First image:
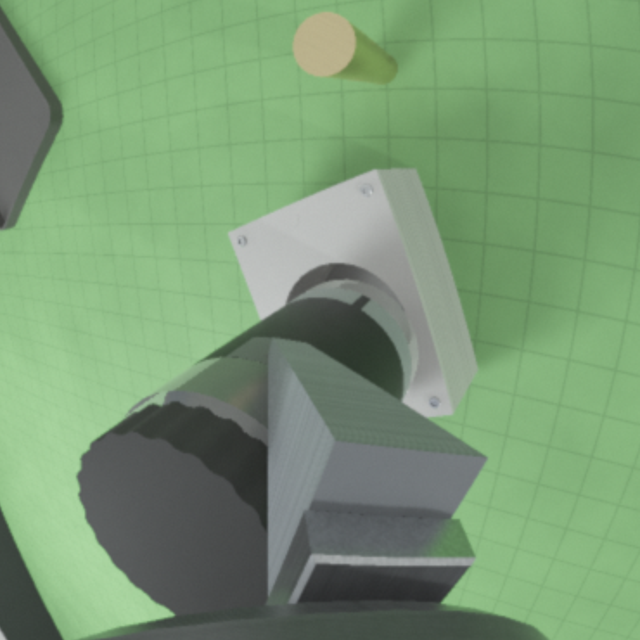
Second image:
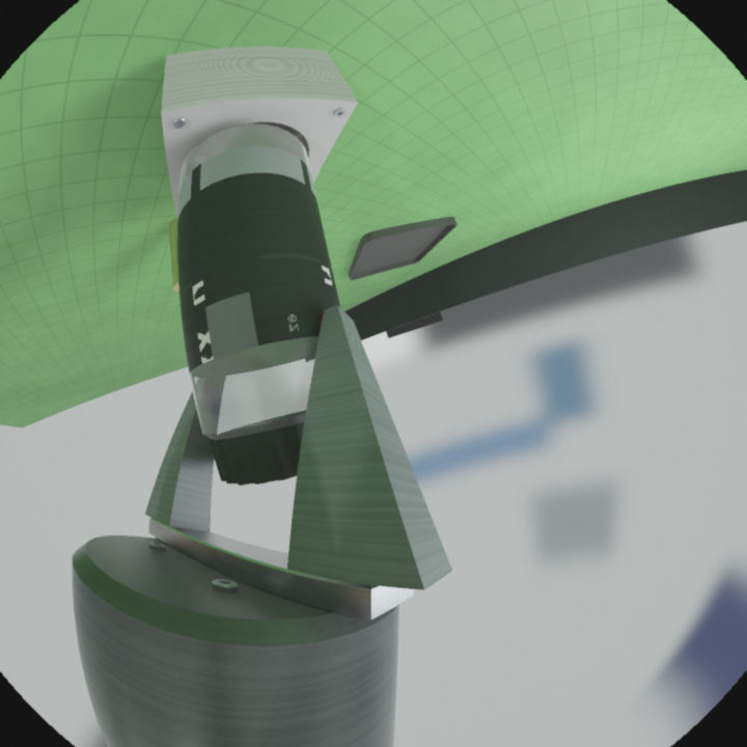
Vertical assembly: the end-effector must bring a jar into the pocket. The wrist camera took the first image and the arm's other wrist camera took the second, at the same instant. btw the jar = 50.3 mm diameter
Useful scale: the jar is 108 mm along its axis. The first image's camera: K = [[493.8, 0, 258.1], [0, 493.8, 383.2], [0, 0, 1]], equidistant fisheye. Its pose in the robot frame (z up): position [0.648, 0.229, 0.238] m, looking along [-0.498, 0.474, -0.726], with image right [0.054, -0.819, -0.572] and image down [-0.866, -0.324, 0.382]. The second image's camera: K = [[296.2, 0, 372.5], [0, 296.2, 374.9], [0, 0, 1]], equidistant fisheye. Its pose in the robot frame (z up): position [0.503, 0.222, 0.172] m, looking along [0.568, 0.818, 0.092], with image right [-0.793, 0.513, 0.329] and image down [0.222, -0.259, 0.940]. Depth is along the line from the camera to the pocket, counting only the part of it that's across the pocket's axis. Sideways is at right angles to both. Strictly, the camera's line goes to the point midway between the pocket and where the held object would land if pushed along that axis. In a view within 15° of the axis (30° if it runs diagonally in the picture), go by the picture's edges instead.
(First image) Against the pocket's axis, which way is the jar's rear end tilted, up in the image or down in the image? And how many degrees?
5° down
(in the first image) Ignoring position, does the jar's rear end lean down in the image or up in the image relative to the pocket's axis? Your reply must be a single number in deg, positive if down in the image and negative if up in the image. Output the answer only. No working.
5
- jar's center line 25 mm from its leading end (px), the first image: (326, 374)
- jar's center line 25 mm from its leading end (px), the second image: (247, 217)
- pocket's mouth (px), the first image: (343, 332)
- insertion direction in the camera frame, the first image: [0.57, -0.38, 0.73]
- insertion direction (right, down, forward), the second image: [-0.33, -0.94, -0.09]
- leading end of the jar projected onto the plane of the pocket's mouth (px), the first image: (355, 343)
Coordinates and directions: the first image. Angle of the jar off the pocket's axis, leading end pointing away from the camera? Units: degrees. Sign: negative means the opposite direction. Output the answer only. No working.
6
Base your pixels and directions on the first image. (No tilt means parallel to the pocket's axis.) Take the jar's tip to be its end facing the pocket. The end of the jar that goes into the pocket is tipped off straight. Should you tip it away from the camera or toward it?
toward
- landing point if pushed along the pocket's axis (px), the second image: (242, 161)
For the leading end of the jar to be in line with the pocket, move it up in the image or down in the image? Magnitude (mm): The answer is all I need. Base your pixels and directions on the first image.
5.7 mm up
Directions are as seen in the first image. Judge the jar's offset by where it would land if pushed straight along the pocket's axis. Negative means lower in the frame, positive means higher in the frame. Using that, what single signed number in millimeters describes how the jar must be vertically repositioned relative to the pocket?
+5.7 mm
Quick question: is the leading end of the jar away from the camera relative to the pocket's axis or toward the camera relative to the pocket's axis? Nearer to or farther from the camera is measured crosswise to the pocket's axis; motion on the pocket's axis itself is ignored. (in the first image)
toward
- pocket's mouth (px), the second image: (248, 168)
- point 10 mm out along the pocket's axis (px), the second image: (253, 185)
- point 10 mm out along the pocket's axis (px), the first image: (331, 341)
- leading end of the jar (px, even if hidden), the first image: (350, 347)
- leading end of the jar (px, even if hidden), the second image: (244, 168)
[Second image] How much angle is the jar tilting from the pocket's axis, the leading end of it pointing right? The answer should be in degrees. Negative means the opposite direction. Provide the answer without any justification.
7
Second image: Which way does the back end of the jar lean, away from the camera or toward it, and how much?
Toward the camera, 4 degrees.
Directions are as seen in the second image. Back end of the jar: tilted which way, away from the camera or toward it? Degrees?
Toward the camera, 4°
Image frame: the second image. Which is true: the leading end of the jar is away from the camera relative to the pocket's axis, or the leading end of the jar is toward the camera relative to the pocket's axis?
toward
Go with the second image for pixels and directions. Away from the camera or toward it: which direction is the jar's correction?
Away from the camera.
